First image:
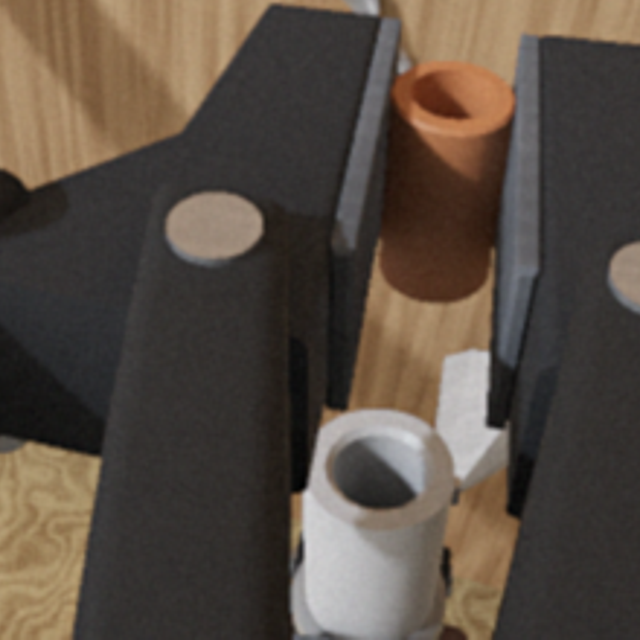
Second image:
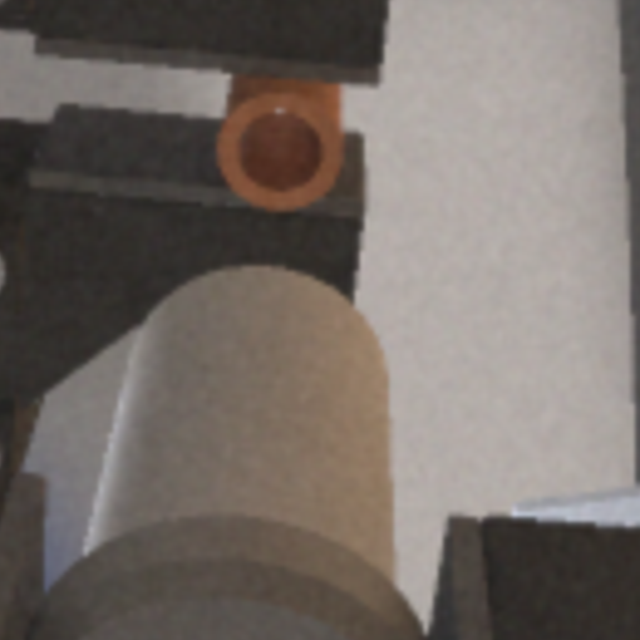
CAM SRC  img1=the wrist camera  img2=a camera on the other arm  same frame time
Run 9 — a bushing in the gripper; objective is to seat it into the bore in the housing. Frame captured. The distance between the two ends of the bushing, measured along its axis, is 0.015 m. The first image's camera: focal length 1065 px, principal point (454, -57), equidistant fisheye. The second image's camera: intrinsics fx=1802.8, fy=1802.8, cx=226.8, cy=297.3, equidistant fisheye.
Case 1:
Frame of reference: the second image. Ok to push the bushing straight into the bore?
No. Shift the bushing 0.0027 m further from the camera. Then guide it straight in.
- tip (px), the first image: (434, 263)
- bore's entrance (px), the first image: (379, 467)
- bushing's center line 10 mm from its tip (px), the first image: (446, 157)
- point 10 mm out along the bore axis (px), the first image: (385, 401)
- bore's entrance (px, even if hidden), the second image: (257, 385)
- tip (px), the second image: (280, 151)
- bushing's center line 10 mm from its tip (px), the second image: (284, 101)
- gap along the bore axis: 0.0270 m
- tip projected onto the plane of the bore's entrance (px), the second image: (262, 338)
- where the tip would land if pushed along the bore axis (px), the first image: (410, 471)
